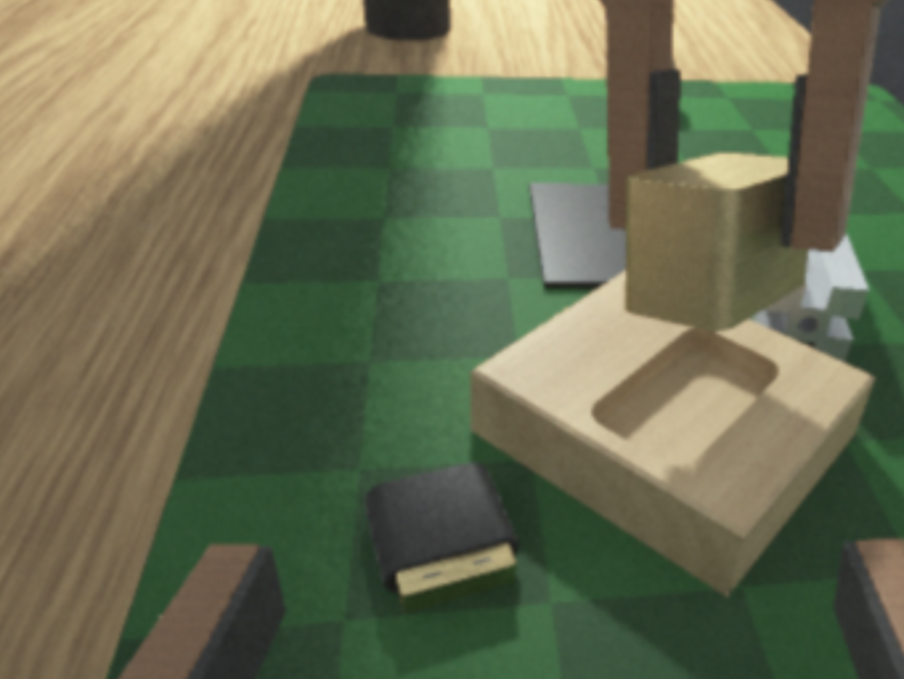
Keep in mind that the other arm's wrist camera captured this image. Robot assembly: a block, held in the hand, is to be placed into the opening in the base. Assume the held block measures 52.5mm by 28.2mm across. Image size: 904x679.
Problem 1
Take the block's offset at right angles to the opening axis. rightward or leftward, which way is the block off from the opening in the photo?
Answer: rightward
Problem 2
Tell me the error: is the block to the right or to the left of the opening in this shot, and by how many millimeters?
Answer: To the right, 2.9 millimeters
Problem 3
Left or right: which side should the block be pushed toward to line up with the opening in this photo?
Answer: left
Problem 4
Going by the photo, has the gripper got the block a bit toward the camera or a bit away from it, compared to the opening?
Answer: A bit away from the camera, 6.2 mm.
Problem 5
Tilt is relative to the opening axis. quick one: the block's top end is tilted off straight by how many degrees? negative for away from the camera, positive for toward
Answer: -15°
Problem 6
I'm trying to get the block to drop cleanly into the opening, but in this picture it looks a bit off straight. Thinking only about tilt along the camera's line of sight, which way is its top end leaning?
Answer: Away from the camera
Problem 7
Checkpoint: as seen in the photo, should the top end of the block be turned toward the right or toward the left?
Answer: right
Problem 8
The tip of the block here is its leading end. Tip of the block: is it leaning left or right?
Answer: Right.
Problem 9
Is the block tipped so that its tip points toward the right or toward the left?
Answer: Its tip points toward the right.
